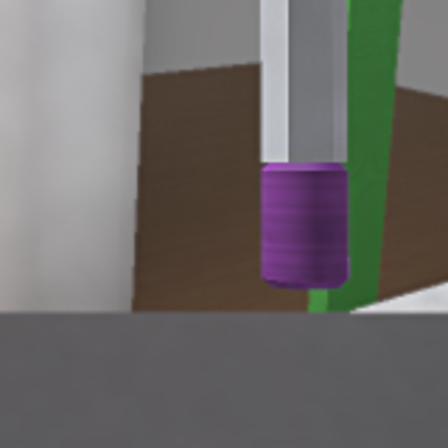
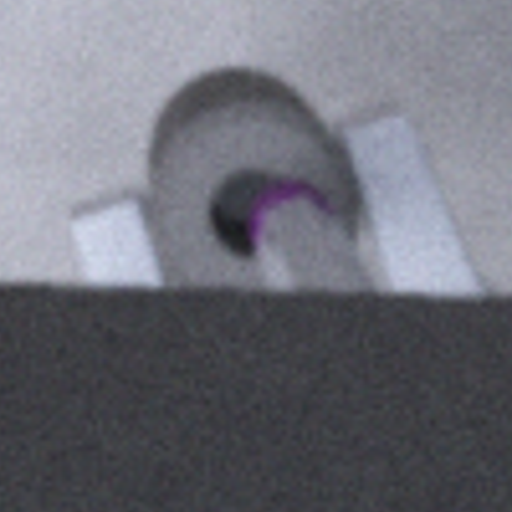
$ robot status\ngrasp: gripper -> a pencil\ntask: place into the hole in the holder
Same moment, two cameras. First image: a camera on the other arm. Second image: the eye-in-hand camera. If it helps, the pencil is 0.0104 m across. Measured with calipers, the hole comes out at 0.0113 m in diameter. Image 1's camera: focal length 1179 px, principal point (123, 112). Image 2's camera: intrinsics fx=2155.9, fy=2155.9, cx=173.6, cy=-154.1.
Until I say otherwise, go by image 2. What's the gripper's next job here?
Shift the pencil 4.4 mm left. Then slide it straight in.
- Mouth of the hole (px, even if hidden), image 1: (269, 331)
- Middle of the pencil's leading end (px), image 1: (305, 286)
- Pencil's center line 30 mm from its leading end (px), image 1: (303, 37)
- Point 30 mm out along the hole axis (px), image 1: (268, 84)
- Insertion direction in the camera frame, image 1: [0.00, 1.00, -0.04]
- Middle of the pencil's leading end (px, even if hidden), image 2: (290, 220)
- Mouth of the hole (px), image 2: (254, 214)
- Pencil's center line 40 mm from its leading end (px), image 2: (313, 272)
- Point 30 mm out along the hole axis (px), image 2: (265, 250)
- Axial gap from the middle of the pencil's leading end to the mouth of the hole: 5.6 mm
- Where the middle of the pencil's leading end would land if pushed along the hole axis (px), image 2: (288, 214)
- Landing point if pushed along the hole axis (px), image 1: (305, 332)
